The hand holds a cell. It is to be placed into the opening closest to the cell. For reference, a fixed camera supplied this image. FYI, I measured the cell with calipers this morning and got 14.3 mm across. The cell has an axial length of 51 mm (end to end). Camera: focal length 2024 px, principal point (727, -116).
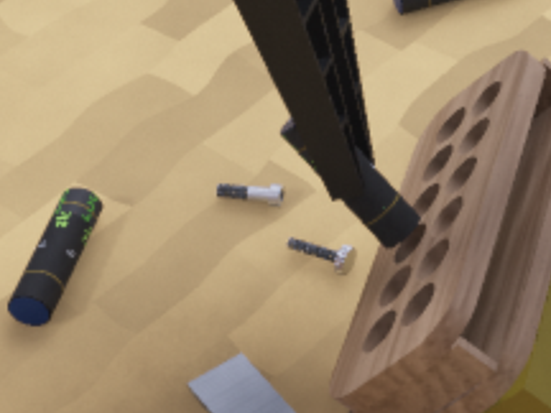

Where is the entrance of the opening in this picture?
(409, 243)
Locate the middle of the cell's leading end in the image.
(403, 233)
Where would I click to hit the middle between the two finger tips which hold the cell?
(354, 182)
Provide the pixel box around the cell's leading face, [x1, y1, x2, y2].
[385, 216, 421, 249]
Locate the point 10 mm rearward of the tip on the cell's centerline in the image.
(382, 210)
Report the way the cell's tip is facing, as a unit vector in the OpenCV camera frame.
[0.61, 0.75, 0.25]
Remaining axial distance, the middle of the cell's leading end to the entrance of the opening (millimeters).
3.8 mm
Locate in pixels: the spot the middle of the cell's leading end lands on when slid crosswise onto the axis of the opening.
(400, 236)
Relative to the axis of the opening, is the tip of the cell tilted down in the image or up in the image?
down
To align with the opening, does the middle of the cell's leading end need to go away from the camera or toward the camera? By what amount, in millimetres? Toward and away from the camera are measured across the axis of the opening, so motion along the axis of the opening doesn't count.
Can't tell exactly from this view: somewhere between 9.0 mm toward and 2.0 mm away. I'd look again from closer, or from another side.
